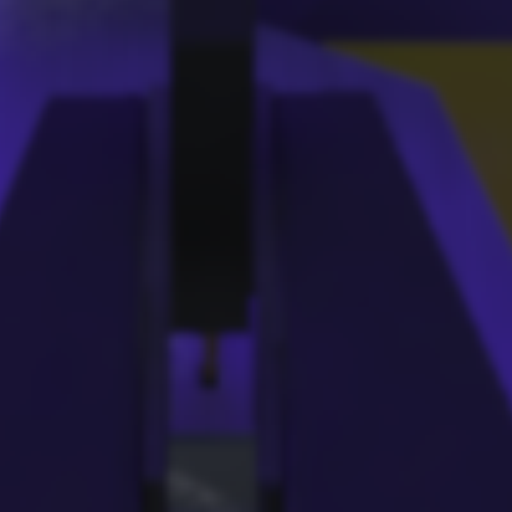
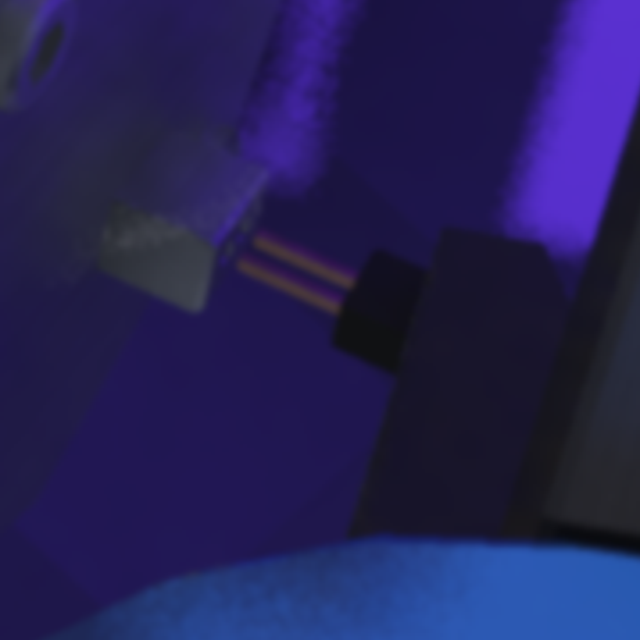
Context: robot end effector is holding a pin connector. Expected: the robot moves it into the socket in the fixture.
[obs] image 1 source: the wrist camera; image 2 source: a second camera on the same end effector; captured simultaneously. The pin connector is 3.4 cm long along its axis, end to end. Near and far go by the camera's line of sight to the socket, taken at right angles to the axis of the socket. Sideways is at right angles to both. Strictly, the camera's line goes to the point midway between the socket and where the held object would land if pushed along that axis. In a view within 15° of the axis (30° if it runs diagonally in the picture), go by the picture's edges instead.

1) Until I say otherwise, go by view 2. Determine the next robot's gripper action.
It's lined up and straight, so slide it straight in.
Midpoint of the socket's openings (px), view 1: (210, 349)
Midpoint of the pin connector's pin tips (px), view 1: (210, 342)
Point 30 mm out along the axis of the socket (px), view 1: (208, 39)
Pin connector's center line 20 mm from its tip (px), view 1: (211, 143)
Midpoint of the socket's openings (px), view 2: (235, 241)
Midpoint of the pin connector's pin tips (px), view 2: (248, 248)
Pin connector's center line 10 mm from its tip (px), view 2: (387, 311)
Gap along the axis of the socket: 1.0 mm
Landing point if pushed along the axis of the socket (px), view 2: (234, 242)
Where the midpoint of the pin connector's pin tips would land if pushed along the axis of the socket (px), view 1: (210, 351)
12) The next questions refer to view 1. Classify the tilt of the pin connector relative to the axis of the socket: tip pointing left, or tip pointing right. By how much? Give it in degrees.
0°
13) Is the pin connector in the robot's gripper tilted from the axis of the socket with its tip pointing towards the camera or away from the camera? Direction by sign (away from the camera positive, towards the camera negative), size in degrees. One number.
0
